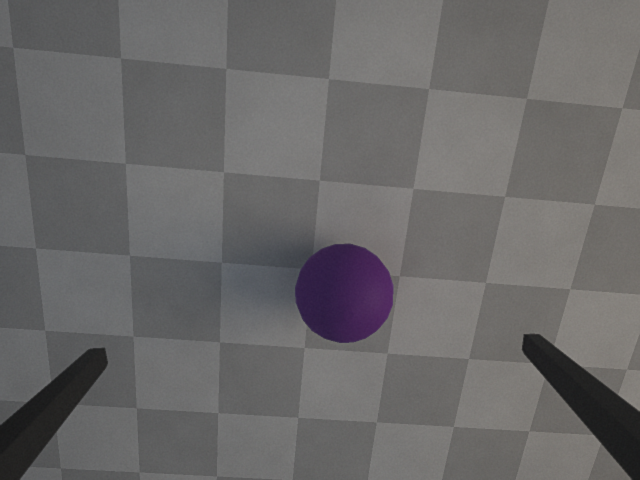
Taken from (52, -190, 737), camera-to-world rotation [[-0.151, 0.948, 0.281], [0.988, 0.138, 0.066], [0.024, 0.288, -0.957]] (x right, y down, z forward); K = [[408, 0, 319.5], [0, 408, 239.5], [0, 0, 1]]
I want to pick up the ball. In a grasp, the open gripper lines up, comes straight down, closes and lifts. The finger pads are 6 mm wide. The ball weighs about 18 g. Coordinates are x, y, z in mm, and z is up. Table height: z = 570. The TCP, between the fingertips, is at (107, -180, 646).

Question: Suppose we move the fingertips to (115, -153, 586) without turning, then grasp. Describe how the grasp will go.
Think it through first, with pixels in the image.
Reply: Open fingertips: (248, 296) and (507, 288)
Their height above the table: 16 mm
Way in: clear.
The fingers overlap it by 23 mm from their tips.
Width at the pads: 37 mm
Once gripped, the pads press on it head-on.
Weight: about 18 g
Center of mass: (344, 292), 2 mm horizontally from the middle of where it's gripped
The pads can hold that.
Answer: It's held firmly, and lifts cleanly.
